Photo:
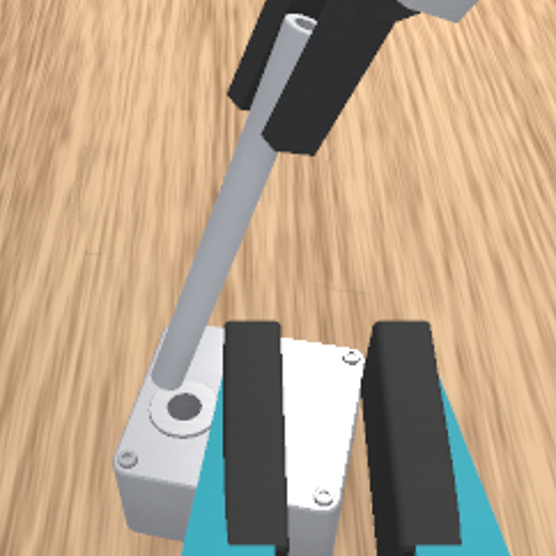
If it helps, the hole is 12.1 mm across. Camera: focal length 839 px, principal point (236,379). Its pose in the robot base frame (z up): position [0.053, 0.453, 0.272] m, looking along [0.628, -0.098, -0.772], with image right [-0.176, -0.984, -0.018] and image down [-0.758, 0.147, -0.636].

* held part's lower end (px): (166,378)
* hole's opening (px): (184,406)
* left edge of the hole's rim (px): (167,408)
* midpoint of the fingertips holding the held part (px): (270,124)
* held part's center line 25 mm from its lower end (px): (187,325)
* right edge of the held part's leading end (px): (182,380)
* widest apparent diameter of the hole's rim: 35 px
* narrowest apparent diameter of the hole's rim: 27 px
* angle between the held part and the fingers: 7°
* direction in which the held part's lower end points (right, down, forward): [-0.32, 0.67, 0.67]
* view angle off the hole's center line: 38°
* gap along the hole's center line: 13.0 mm
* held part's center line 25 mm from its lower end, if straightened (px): (160,327)
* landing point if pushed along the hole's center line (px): (169,401)
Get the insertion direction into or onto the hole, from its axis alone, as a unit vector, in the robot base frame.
[0.00, 0.00, -1.00]
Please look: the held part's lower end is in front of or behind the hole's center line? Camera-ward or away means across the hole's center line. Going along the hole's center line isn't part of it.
behind
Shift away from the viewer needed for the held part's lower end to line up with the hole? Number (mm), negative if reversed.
-2.9
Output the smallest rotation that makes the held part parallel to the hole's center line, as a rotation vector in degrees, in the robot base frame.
[-21, -2, 0]
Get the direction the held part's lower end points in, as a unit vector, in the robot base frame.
[-0.04, 0.35, -0.94]
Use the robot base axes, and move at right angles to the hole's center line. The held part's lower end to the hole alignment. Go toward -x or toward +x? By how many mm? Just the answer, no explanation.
3.1 mm -x
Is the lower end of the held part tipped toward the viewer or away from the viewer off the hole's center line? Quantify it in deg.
3° toward
